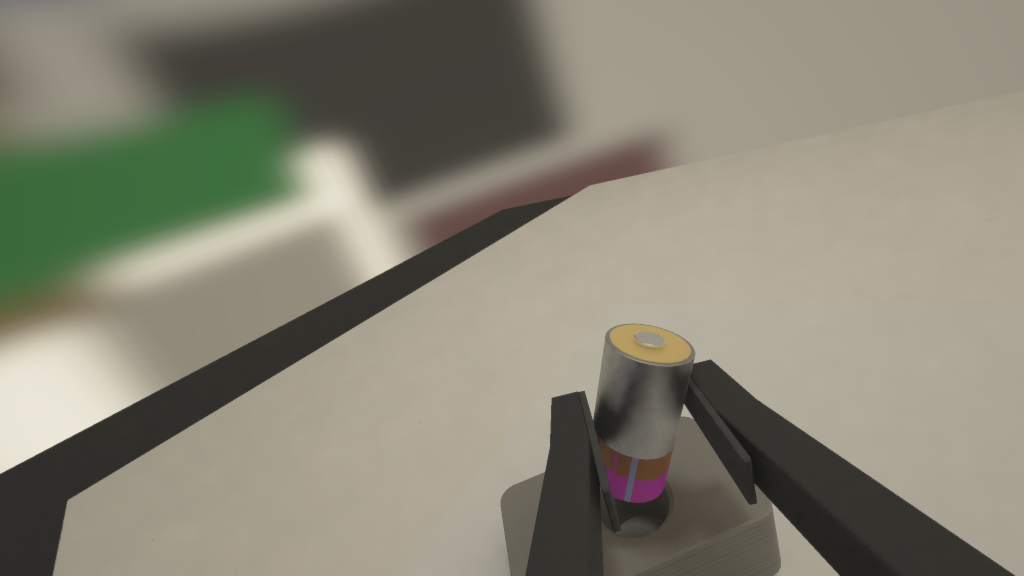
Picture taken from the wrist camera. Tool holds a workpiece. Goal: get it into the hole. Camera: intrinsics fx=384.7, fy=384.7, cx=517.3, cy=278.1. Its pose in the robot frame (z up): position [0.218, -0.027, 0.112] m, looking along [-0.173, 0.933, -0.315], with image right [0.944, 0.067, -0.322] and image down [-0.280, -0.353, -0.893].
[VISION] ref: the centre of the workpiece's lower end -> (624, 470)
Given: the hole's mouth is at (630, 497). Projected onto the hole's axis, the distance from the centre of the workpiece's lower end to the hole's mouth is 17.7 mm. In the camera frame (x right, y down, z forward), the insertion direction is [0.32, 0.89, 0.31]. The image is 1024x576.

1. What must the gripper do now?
Swing the workpiece's back end 22 degrees left, pivoting on its bottom. Move the workpiece 0.11 cm left and 0.40 cm away from the camera. Then push it straight in.

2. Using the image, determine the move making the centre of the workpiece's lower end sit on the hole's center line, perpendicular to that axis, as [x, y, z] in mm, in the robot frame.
[-1.4, 3.9, 0.0]

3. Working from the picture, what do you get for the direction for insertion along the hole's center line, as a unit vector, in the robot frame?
[0.00, 0.00, -1.00]

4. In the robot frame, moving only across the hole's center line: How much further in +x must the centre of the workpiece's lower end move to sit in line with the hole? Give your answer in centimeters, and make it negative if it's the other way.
-0.14

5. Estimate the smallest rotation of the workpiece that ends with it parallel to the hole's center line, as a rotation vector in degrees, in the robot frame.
[2, -22, 0]

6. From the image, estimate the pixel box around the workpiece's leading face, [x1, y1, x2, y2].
[587, 442, 664, 503]

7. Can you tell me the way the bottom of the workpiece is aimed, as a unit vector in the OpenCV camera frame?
[-0.05, 0.94, 0.33]

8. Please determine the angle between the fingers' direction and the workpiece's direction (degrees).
88 degrees

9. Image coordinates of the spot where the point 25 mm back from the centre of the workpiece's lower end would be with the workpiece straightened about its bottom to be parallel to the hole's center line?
(606, 413)

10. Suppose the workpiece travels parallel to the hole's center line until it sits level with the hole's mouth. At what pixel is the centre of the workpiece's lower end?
(636, 506)

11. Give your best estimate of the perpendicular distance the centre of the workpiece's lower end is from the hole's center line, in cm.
0.42 cm
